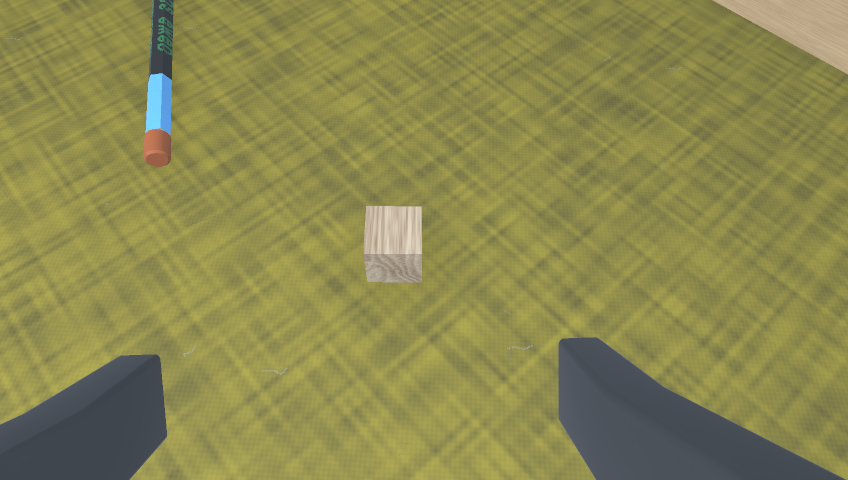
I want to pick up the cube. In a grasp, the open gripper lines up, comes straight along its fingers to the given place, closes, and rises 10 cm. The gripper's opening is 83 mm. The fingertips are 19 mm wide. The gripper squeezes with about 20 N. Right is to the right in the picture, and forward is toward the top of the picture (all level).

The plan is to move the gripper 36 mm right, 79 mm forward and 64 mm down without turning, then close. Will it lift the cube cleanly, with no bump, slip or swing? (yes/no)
no

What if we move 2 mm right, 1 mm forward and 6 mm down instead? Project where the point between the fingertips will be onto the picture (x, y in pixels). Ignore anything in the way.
(374, 392)

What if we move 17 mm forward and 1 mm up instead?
(367, 311)

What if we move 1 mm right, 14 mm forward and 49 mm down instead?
(380, 396)
